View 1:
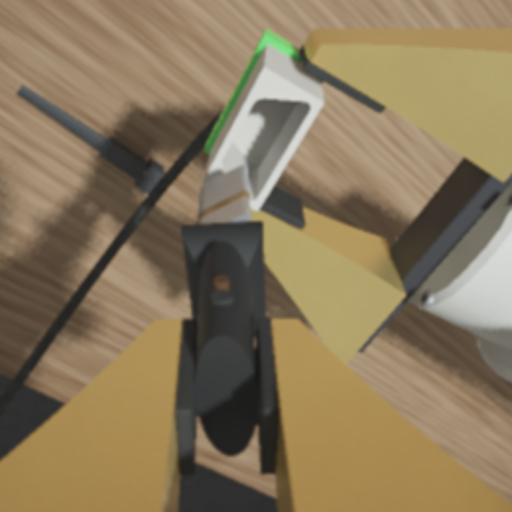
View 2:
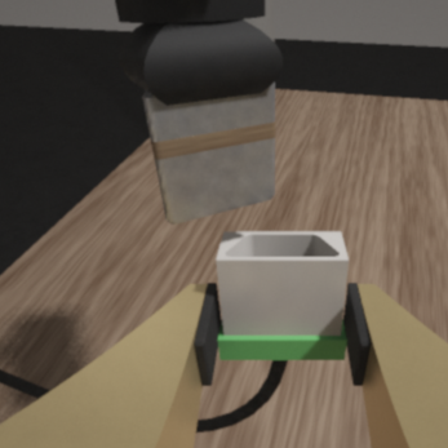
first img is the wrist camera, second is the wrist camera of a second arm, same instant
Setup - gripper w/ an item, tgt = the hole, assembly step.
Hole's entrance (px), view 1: (260, 144)
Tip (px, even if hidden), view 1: (226, 217)
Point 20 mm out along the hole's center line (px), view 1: (257, 178)
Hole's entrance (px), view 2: (282, 244)
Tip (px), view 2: (215, 202)
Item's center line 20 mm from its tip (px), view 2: (206, 108)
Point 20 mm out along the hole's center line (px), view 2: (282, 161)
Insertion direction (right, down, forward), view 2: [0.00, 0.82, 0.58]
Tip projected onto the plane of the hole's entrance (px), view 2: (219, 244)
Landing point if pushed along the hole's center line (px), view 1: (229, 197)

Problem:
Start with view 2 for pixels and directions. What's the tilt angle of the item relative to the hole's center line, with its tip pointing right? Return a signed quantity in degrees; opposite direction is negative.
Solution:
0

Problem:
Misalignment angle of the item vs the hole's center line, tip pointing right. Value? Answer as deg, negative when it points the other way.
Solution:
0

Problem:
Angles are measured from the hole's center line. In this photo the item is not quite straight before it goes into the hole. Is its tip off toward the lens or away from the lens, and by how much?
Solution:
Away from the lens, 5°

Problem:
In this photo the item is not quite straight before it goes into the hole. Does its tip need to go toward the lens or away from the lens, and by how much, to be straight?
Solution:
Toward the lens, 5°

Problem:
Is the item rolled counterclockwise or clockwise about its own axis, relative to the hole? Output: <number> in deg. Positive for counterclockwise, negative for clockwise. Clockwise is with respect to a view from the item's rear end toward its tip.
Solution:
31

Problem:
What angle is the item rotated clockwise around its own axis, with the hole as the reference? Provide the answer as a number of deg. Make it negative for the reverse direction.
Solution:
-31

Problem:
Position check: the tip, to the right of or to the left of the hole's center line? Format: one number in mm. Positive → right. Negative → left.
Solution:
-15

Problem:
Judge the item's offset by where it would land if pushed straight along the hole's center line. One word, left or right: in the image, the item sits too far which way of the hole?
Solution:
left

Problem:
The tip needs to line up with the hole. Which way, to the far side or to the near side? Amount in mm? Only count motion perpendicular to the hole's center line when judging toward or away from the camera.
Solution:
Near side, 1 mm

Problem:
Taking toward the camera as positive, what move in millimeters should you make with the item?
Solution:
1 mm

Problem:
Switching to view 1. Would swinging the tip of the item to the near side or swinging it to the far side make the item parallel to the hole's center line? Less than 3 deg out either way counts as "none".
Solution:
none
